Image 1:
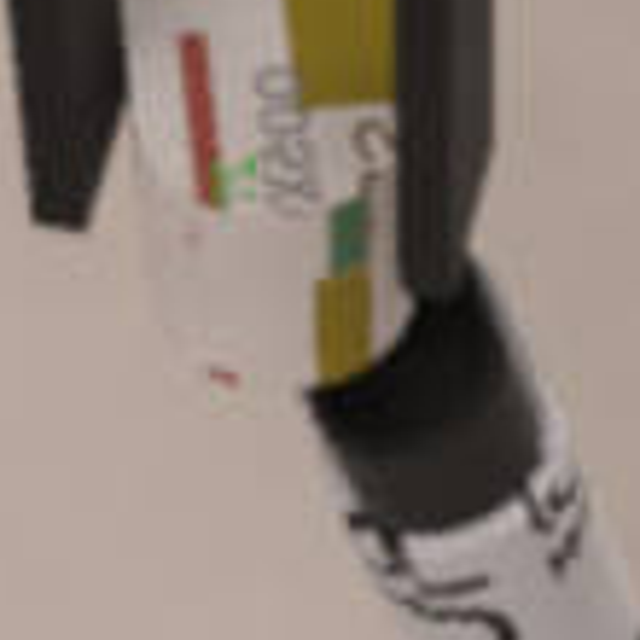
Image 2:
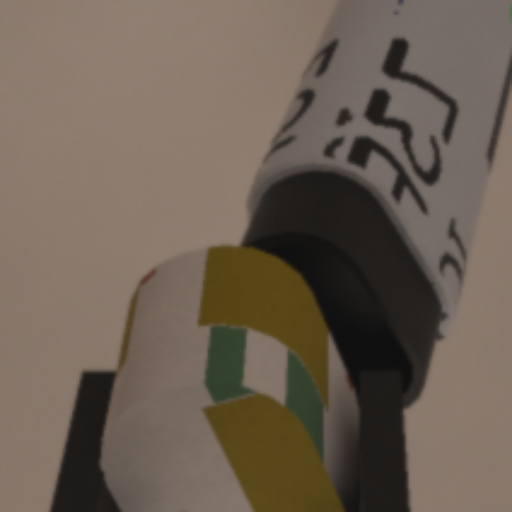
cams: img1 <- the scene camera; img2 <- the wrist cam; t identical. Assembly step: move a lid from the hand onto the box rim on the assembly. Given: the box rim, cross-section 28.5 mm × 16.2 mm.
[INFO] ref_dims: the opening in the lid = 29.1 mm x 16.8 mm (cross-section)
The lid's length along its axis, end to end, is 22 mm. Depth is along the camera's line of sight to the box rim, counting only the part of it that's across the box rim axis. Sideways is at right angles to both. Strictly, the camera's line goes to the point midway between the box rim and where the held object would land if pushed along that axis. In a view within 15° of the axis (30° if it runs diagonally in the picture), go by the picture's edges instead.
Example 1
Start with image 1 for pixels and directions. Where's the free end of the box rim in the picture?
[383, 311]

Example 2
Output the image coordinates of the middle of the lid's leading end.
[272, 222]

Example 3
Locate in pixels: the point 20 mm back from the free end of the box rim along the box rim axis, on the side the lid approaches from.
[314, 162]

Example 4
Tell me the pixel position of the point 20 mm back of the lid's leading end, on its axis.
[263, 56]

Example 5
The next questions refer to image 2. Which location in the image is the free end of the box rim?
[328, 329]

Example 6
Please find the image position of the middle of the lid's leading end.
[245, 364]

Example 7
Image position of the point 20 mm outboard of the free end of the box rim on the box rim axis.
[282, 461]

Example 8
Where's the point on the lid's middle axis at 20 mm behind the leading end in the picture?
[234, 500]

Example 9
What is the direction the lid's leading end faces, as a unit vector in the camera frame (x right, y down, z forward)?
[0.00, -0.48, 0.88]

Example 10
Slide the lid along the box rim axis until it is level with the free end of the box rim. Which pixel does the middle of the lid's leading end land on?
[268, 308]

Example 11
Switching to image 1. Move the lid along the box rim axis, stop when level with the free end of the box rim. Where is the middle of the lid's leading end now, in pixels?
[304, 289]

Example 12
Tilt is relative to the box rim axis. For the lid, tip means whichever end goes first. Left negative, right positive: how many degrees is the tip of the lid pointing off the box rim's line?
-14°

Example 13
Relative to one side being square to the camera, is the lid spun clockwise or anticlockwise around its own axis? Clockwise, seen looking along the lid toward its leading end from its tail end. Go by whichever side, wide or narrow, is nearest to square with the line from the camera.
anticlockwise

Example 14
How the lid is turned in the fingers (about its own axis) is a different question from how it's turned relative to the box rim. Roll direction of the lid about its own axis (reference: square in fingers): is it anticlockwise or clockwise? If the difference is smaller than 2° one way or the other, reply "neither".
anticlockwise

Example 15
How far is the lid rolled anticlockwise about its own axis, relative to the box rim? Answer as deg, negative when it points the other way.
-11

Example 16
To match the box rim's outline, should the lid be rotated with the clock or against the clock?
against

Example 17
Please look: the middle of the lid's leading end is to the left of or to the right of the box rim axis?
left

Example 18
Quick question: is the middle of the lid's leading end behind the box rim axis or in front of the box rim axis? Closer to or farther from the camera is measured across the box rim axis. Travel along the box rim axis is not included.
behind

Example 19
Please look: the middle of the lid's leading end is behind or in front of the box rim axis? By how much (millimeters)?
behind, 5 mm

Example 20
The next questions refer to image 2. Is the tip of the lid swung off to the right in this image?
No.

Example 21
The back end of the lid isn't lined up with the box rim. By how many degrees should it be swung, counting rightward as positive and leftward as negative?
-12°
